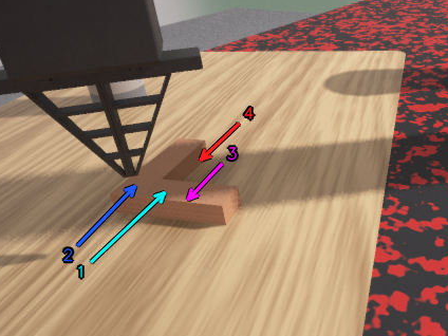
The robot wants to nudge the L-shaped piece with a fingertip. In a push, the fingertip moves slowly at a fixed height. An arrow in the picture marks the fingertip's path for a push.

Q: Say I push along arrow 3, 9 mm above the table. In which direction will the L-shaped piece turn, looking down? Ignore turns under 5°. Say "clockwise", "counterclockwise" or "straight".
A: clockwise
